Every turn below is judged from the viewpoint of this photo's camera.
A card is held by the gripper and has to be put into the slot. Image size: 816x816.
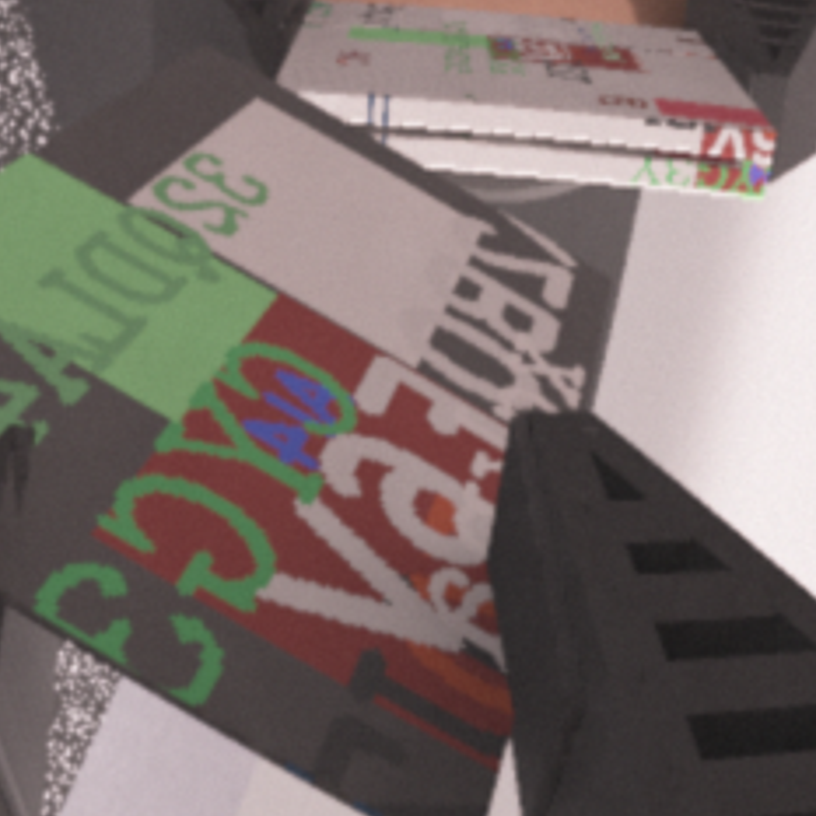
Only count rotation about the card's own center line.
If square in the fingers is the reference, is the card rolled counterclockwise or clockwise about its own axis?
clockwise
